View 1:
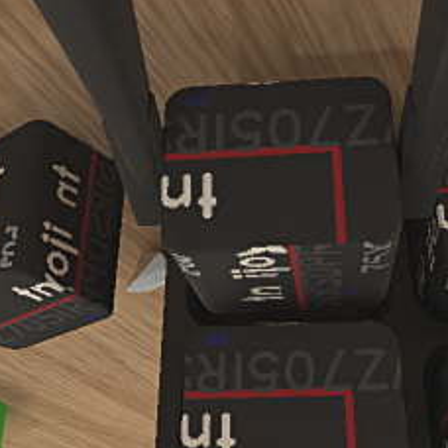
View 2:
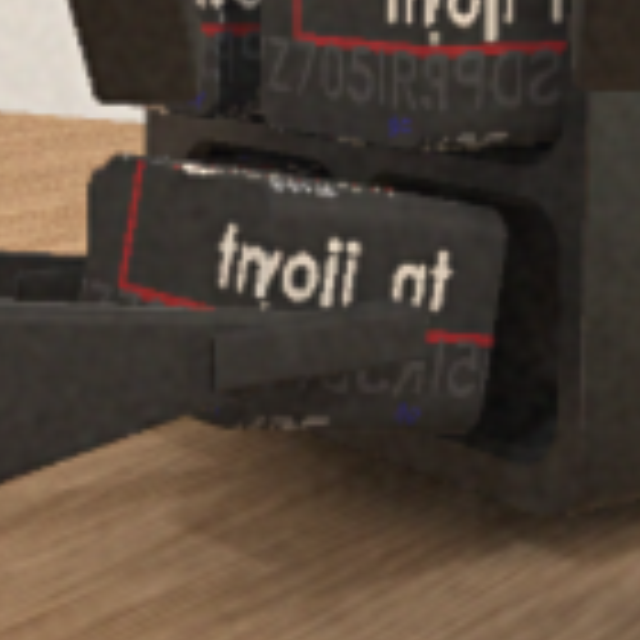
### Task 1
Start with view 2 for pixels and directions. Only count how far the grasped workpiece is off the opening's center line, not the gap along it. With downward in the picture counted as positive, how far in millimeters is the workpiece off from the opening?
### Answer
-2.6 mm

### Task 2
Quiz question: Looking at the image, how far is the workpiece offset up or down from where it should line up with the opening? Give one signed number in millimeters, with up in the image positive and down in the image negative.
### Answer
+2.6 mm

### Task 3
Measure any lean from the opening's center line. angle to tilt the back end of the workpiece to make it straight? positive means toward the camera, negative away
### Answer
-6°

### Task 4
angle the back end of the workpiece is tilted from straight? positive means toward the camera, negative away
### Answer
+6°

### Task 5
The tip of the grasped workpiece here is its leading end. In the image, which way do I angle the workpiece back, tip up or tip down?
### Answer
Tip up

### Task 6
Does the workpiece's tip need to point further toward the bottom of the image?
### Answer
No

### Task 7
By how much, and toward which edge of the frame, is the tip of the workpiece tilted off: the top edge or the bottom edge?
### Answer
9° toward the bottom edge
